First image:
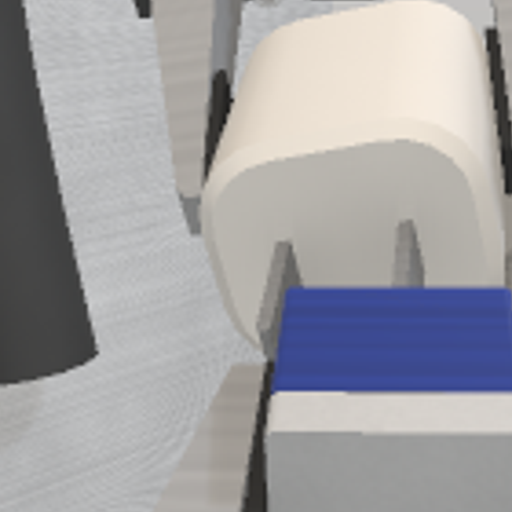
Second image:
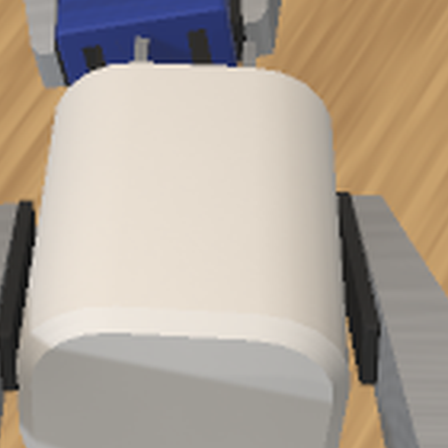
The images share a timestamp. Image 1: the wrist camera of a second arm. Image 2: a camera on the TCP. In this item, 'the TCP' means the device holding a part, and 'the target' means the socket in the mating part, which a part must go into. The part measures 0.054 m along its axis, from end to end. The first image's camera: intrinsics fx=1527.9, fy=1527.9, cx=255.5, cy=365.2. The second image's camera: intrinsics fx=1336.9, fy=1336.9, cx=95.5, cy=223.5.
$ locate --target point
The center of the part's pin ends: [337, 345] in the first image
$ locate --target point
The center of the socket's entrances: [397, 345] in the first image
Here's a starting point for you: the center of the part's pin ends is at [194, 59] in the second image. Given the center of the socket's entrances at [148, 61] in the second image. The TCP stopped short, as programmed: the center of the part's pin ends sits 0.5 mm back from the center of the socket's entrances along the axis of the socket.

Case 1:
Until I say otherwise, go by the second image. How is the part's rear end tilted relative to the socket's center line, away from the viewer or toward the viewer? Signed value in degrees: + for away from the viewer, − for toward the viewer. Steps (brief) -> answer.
If it were straight, the part would be seen about 39° from end-on
It's seen about 37° from end-on
Its rear end leans 39 - 37 = 2° toward the viewer, so its leading end points away from the viewer
Final answer: -2

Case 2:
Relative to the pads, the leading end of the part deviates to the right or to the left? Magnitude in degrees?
3° right

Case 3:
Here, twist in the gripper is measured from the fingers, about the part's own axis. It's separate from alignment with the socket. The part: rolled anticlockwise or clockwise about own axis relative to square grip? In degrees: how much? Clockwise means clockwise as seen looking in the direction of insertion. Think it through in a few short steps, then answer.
Across its leading end, its midline runs from [135, 56] to [254, 61]
Square in the fingers, that would run from [135, 59] to [254, 59]
So it's rolled about 3° clockwise
Final answer: 3° clockwise

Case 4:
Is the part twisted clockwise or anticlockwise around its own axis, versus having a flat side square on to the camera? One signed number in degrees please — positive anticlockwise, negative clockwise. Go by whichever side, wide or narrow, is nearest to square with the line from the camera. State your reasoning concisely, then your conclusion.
Across its leading end, its midline runs from [135, 56] to [254, 61]
Square to the camera, that would run from [135, 57] to [254, 61]
So it's rolled about 1° clockwise
Final answer: -1

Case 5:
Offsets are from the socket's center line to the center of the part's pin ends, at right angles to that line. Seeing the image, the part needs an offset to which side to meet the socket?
The left

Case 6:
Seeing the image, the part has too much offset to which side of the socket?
The right

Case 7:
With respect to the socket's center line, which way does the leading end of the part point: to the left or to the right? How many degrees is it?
3° right

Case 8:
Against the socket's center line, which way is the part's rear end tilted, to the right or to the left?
Left

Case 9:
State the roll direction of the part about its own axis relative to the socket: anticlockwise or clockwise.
Clockwise

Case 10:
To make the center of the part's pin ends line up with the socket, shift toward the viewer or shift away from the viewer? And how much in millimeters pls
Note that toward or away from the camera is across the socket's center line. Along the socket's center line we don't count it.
0.6 mm away
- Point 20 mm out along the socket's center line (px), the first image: [398, 248]
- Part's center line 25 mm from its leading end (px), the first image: [356, 221]
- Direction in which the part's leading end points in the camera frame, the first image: [-0.12, 0.54, -0.83]
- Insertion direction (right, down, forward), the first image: [-0.08, 0.51, -0.85]
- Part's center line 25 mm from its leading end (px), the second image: [188, 201]
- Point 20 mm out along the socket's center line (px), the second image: [148, 175]
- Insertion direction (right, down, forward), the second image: [0.03, -0.71, 0.70]
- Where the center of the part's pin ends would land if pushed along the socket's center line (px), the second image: [194, 56]
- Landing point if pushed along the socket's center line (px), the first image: [337, 348]

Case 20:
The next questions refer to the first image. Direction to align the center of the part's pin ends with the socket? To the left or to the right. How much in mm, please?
5.5 mm right
